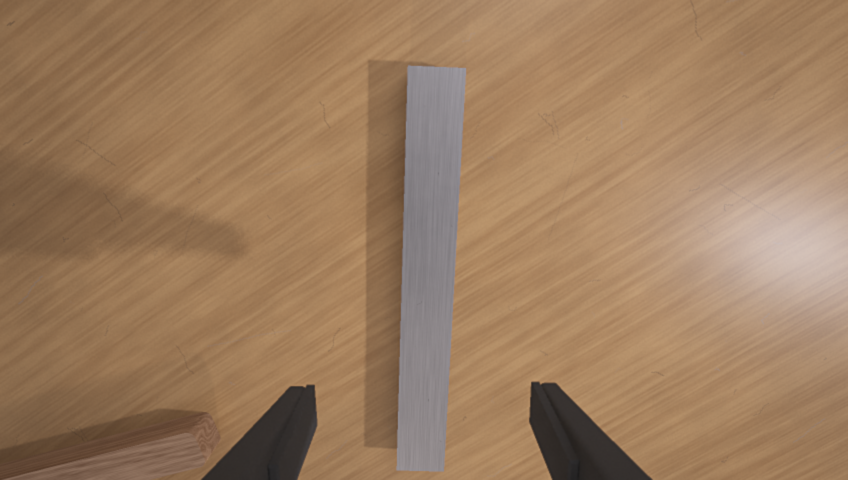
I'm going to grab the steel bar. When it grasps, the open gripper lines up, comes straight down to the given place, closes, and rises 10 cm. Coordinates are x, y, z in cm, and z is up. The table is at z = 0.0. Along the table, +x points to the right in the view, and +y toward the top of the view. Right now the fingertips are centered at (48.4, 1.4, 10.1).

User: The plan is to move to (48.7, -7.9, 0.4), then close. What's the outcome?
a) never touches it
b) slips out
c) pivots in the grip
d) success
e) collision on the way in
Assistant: c

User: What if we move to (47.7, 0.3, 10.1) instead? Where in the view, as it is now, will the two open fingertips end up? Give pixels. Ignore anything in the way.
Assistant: (294, 438) and (503, 435)

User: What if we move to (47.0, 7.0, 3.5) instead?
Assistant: (314, 188) and (463, 186)

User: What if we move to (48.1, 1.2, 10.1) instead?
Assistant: (308, 410) and (520, 407)

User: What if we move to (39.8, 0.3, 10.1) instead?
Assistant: (23, 439) and (234, 436)

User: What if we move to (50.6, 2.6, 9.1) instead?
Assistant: (396, 350) and (596, 348)

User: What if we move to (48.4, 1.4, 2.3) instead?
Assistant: (356, 305) and (487, 304)

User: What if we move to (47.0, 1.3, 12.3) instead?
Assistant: (232, 465) and (492, 462)
